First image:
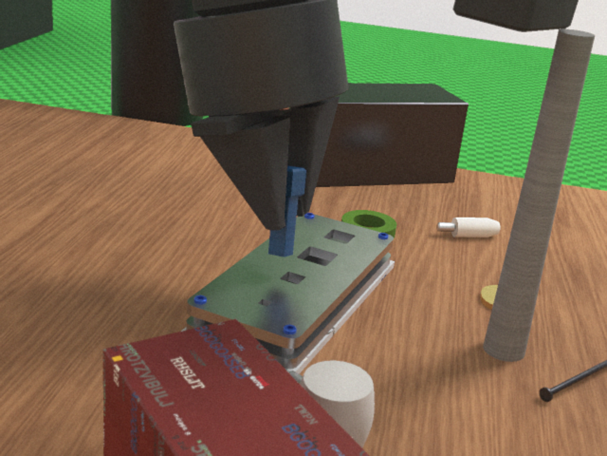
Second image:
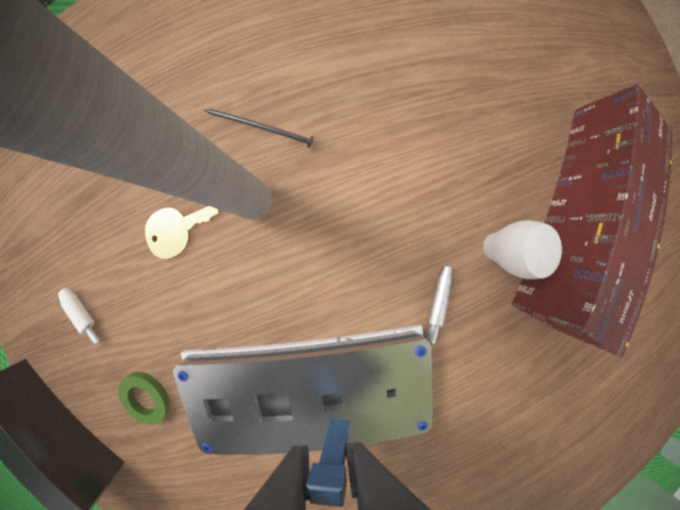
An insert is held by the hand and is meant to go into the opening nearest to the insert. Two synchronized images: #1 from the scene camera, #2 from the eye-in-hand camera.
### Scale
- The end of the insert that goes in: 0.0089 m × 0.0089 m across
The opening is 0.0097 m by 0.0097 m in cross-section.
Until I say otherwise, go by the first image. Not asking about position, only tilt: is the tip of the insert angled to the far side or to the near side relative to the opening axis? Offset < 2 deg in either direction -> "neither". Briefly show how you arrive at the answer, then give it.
Tip at (280, 254)
30 mm back along its center line: (286, 191)
If it were straight, that would be at (286, 195)
The difference has a component of 5.8 px to the far side
At about 0.81 px/mm, that's 5.8 / 0.81 = 7.2 mm
Its back end leans asin(7.2 / 30) = 14° that way, so its tip points to the near side
=> Near side
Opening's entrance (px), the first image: (292, 277)
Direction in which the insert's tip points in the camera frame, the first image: [-0.09, 0.98, 0.18]
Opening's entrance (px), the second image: (332, 402)
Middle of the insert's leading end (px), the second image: (339, 426)
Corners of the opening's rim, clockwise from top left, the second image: (321, 395), (341, 392), (343, 409), (323, 411)
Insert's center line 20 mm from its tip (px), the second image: (333, 457)
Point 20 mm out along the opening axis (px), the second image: (335, 426)
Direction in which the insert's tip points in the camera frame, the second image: [0.12, -0.19, 0.97]
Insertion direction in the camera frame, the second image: [-0.09, -0.07, 0.99]
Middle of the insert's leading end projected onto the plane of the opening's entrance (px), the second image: (338, 413)
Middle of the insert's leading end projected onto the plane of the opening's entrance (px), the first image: (278, 275)
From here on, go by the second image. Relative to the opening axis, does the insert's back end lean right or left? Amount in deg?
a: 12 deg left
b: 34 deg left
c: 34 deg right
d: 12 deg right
a
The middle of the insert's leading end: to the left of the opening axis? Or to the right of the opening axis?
Right
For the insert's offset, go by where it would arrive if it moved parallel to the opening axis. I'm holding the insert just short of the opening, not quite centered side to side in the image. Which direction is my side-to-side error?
Rightward.
